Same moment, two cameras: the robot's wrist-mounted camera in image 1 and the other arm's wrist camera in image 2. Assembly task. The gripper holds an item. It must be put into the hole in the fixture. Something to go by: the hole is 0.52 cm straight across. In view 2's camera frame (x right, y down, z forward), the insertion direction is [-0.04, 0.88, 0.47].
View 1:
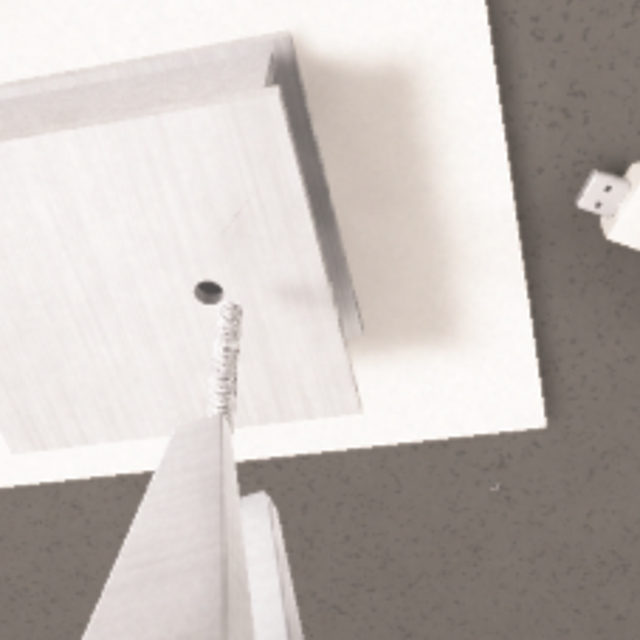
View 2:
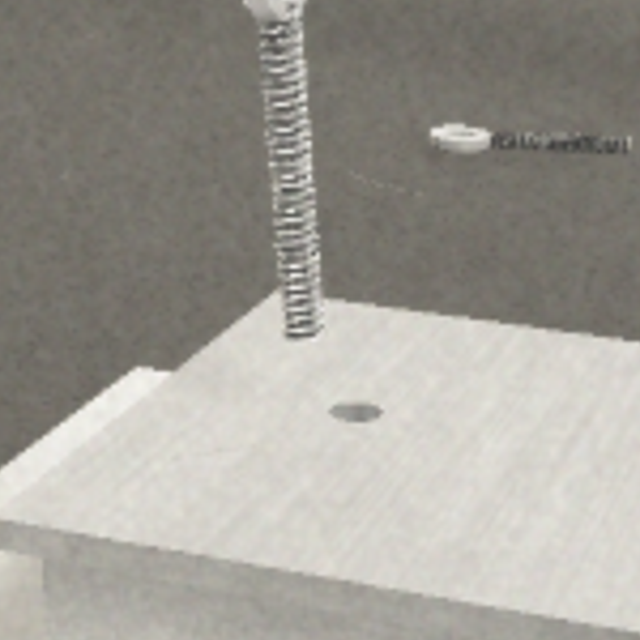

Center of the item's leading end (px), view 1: (230, 310)
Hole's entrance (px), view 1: (208, 292)
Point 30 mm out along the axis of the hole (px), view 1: (179, 420)
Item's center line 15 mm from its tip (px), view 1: (224, 369)
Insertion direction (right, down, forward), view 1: [0.08, -0.51, 0.86]
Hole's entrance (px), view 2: (355, 412)
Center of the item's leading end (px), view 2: (304, 337)
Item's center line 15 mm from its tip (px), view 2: (291, 178)
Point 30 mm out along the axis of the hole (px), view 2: (365, 90)
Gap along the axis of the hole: 7.0 mm
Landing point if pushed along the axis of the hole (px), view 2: (303, 408)
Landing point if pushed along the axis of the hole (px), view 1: (235, 284)

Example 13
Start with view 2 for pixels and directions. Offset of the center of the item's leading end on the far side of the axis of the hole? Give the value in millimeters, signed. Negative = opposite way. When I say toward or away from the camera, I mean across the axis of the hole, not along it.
0.7

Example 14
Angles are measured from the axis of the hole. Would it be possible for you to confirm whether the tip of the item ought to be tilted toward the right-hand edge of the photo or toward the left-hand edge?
It ought to be tilted toward the left-hand edge.
